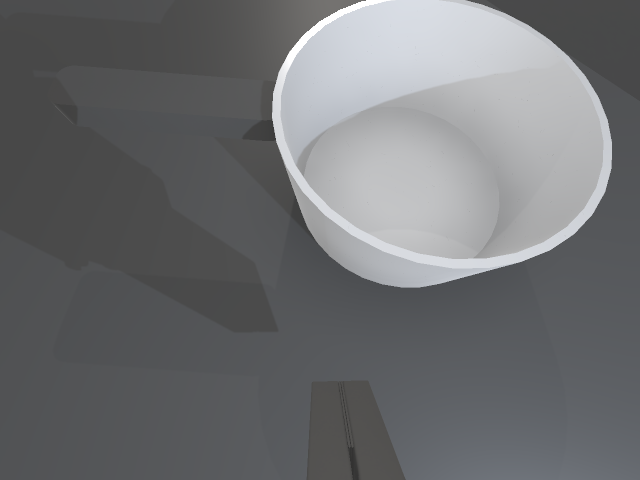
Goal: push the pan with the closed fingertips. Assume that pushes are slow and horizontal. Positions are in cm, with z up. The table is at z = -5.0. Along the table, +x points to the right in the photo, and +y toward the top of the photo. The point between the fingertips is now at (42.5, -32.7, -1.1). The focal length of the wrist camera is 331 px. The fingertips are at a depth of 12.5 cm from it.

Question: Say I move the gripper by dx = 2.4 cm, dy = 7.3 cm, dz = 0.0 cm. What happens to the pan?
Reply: It slides along with almost no turn.
